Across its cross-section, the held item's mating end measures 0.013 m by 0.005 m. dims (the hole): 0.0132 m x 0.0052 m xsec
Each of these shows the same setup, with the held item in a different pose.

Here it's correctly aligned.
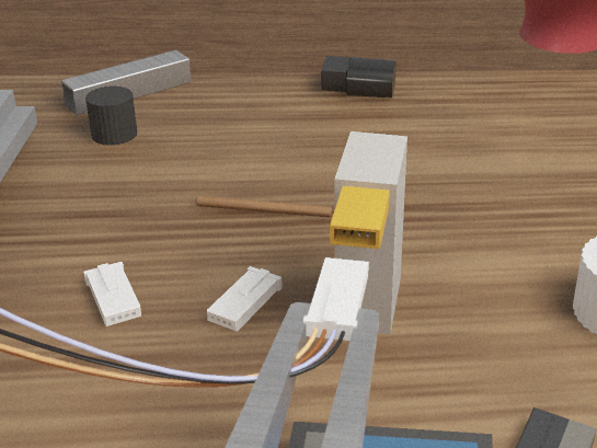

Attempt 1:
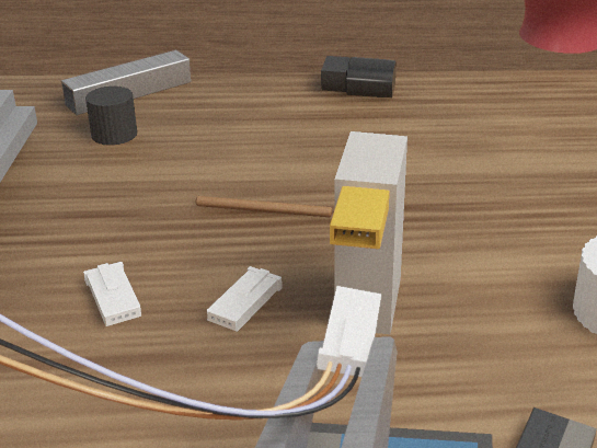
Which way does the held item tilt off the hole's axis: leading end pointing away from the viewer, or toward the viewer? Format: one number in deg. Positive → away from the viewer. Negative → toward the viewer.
1
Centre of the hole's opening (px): (354, 237)
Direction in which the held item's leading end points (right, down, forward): [0.07, -0.49, 0.87]

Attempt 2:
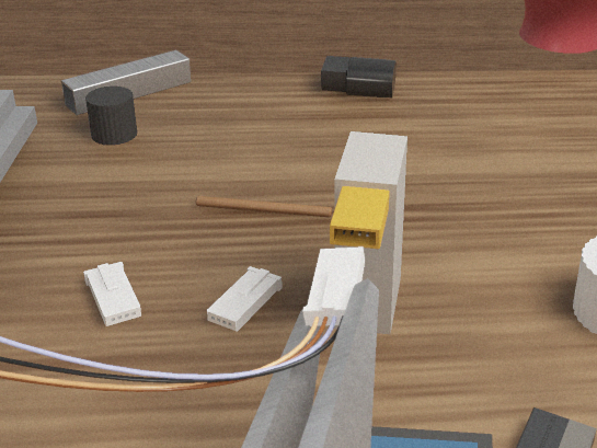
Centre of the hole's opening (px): (354, 237)
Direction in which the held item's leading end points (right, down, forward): [0.05, -0.50, 0.86]

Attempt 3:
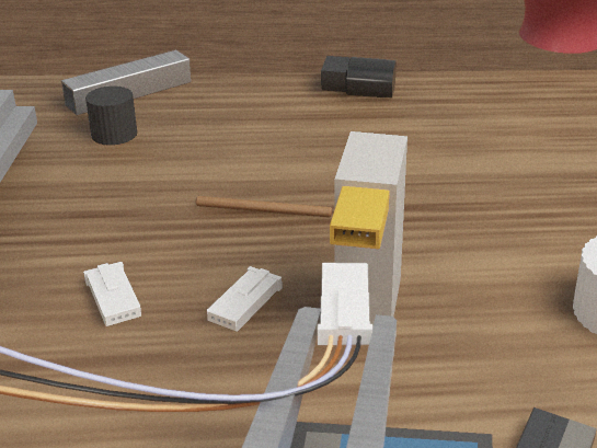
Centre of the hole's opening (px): (354, 237)
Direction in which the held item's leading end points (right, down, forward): [-0.07, -0.51, 0.86]

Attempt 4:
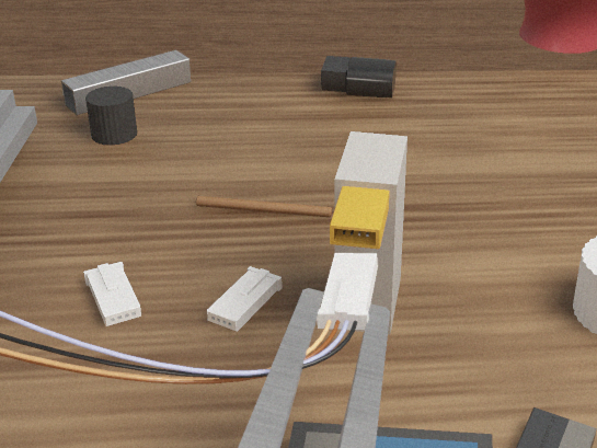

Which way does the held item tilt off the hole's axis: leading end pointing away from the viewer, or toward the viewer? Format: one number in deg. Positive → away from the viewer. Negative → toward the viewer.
0
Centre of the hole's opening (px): (354, 237)
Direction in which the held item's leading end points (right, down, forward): [0.08, -0.50, 0.86]

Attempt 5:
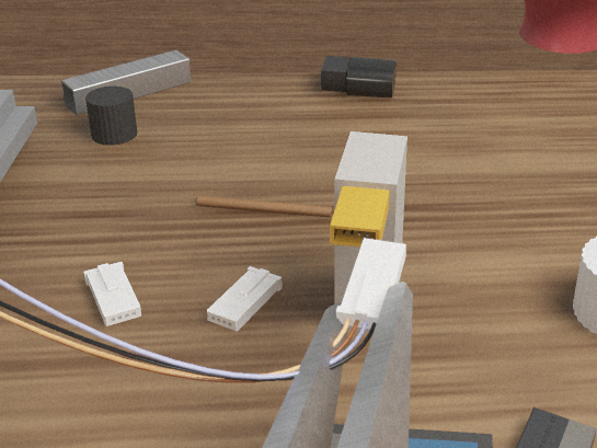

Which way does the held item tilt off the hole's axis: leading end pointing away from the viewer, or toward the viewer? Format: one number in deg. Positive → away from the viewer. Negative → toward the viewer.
-12
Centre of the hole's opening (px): (354, 237)
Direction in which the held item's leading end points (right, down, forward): [0.20, -0.64, 0.74]

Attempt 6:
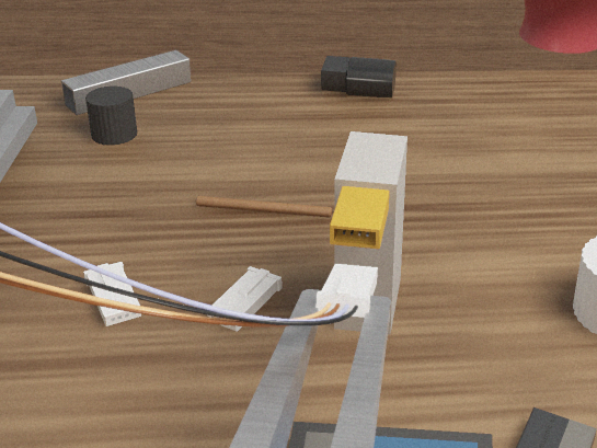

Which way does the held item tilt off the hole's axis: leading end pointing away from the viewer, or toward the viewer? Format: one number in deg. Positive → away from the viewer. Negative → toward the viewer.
20
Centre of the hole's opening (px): (354, 237)
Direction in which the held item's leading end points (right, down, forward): [0.06, -0.18, 0.98]

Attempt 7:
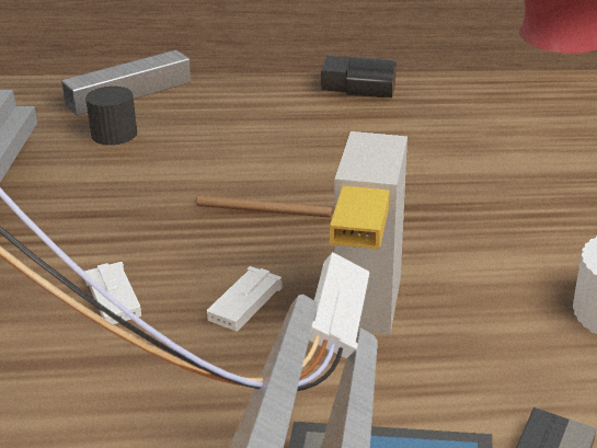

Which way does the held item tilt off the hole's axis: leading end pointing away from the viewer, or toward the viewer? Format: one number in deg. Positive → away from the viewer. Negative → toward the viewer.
-9
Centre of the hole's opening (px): (354, 237)
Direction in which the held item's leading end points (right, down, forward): [0.11, -0.62, 0.77]
